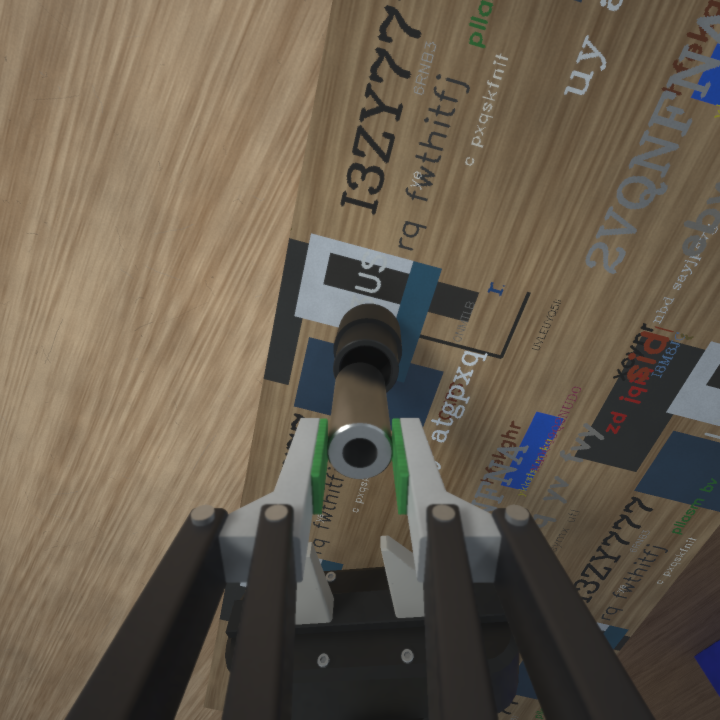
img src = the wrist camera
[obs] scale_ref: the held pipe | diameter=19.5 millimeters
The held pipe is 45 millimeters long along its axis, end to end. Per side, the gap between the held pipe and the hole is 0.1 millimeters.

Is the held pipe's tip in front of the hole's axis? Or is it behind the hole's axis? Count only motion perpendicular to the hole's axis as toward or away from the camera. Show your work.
Tip at [360, 385], hole at [365, 370]
Gap along the axis ≈ 2.5 mm
Pushed straight in, it lands at [360, 382]
Its miss has a component of 12.8 px away from the viewer
Scale that way ≈ 2.3 px/mm
Offset = 12.8 / 2.3 = 5.6 mm
So: Behind
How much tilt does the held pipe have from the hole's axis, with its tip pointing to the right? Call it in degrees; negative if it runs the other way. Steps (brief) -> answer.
Tip at [360, 385]
30 mm back along its center line: [360, 425]
If it were straight, that would be at [355, 427]
The difference has a component of 4.6 px to the right
At about 3.08 px/mm, that's 4.6 / 3.08 = 1.5 mm
Its rear end leans asin(1.5 / 30) = 3° that way, so its tip points to the left
So: -3
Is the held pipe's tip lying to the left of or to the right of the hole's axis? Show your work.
Tip at [360, 385], hole at [365, 370]
Gap along the axis ≈ 2.5 mm
Pushed straight in, it lands at [360, 382]
Its miss has a component of 4.2 px to the left
Scale that way ≈ 2.55 px/mm
Offset = 4.2 / 2.55 = 1.6 mm
So: Left
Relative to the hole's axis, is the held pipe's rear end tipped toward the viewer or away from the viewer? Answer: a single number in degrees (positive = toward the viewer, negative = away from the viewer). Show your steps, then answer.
If it were straight, the held pipe would be seen about 27° from end-on
It's seen about 26° from end-on
Its rear end leans 27 - 26 = 1° toward the viewer, so its tip points away from the viewer
So: 1
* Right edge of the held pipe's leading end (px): [384, 387]
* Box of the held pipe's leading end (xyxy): [335, 362, 384, 407]
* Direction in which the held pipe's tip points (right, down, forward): [0.00, -0.38, 0.93]
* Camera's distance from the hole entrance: 16.8 cm
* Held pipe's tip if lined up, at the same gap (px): [365, 373]
